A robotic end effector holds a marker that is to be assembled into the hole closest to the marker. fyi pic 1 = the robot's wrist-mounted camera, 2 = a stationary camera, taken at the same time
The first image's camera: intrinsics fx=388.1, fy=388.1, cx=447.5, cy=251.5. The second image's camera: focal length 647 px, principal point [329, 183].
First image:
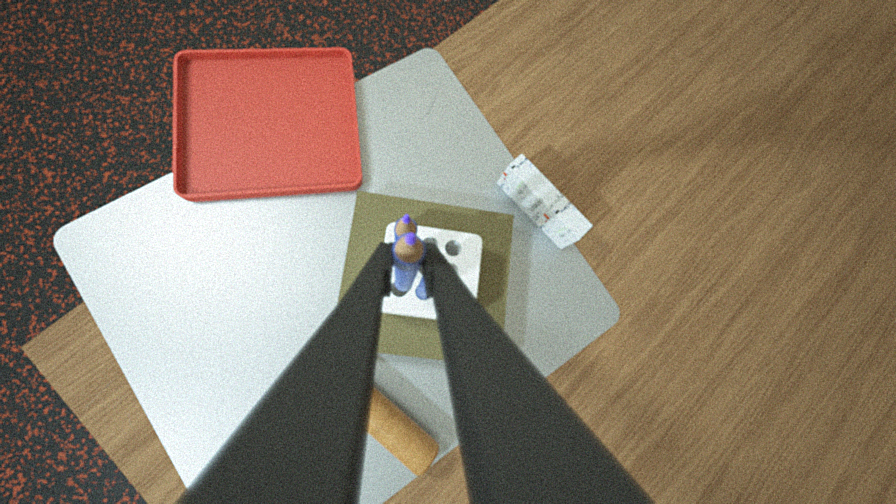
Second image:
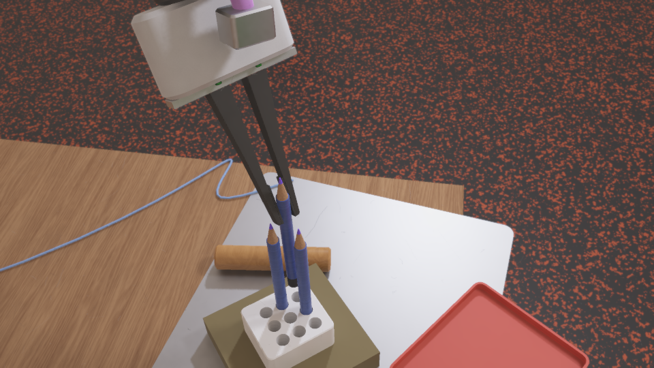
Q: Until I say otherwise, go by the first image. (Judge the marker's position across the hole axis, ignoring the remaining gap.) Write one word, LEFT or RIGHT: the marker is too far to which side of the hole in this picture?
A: RIGHT

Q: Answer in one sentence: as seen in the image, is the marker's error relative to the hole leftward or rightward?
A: Its error is rightward.

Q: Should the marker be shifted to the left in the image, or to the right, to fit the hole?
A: It should be shifted to the left.
